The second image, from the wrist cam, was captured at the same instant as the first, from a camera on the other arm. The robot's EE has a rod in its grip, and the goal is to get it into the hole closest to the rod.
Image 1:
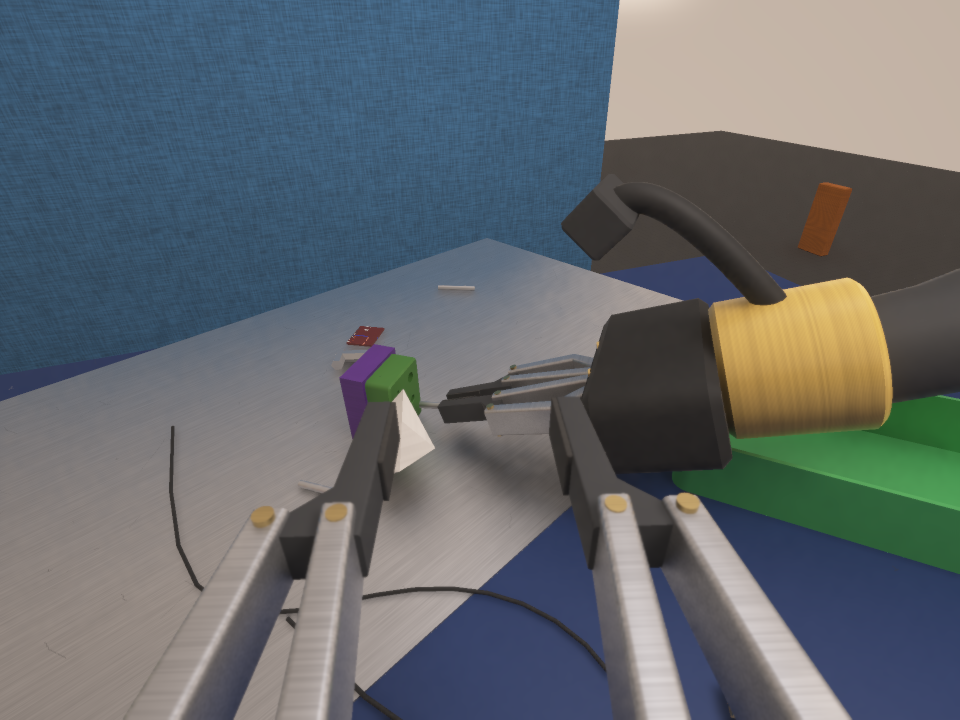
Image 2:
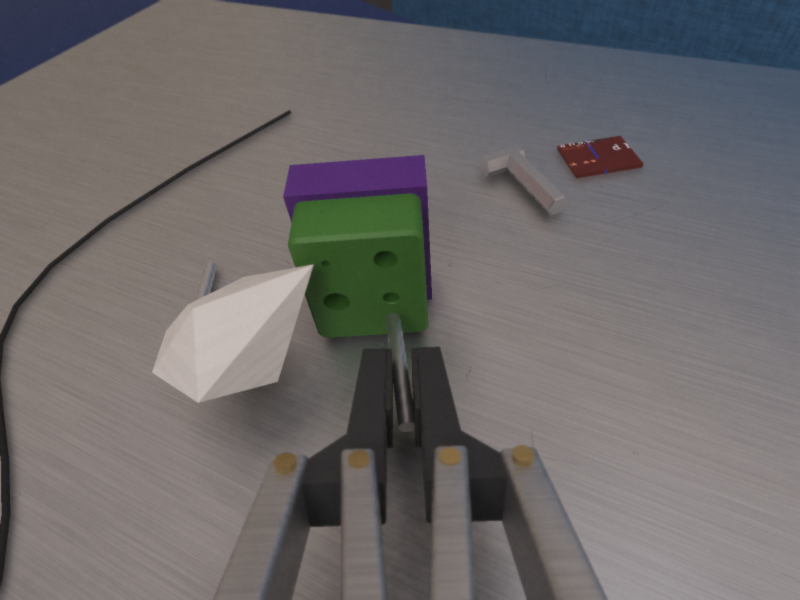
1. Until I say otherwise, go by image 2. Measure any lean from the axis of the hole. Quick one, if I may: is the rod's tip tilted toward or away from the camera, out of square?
Away

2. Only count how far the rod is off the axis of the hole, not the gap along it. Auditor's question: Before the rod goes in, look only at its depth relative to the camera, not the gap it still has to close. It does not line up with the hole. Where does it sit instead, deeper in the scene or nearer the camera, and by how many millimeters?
Deeper in the scene, 4.1 mm

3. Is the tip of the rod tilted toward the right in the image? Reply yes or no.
no
